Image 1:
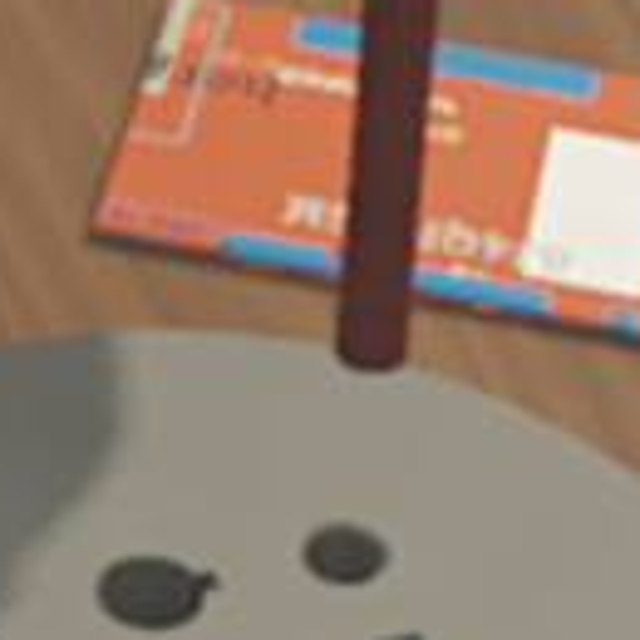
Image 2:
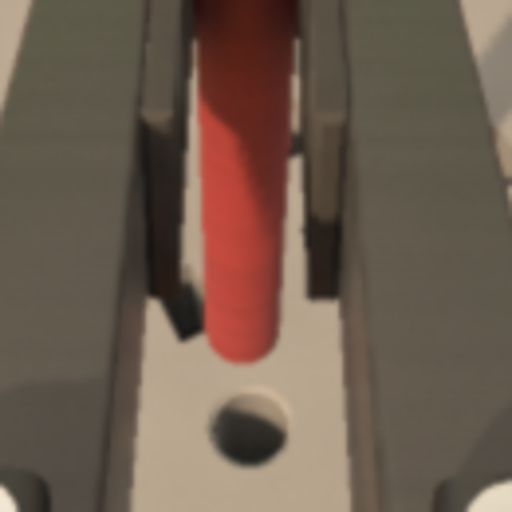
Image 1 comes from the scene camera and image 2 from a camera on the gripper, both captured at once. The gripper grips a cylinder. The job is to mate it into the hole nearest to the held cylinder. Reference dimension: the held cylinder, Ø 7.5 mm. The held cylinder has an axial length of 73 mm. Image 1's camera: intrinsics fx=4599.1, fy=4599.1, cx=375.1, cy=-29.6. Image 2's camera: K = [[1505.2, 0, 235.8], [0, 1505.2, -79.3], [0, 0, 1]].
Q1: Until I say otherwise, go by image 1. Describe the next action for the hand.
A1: Tilt the cylinder's top 3 degrees to the right and 3 degrees toward the viewer, pivoting on its bottom. Move the cylinder 1.1 mm toward the viewer. Then slide it straight in.
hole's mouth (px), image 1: (343, 553)
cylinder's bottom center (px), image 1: (370, 352)
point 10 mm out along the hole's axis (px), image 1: (354, 478)
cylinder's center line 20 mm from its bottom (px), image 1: (385, 182)
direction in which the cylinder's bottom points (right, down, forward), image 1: [-0.07, 0.85, 0.52]
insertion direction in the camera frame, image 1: [-0.11, 0.82, 0.56]
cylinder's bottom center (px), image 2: (242, 328)
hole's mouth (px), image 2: (250, 426)
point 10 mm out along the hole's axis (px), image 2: (247, 386)
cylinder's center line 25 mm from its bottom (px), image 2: (243, 206)
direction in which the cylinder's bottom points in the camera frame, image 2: [0.00, 0.63, 0.77]
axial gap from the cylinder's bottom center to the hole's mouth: 25.4 mm
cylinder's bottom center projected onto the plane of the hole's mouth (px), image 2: (252, 435)
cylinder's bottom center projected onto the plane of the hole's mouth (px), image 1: (341, 546)
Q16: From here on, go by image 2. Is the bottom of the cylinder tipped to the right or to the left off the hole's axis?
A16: left
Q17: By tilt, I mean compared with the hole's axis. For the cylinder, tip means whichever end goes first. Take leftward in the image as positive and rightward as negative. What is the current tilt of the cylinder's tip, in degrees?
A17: 2°
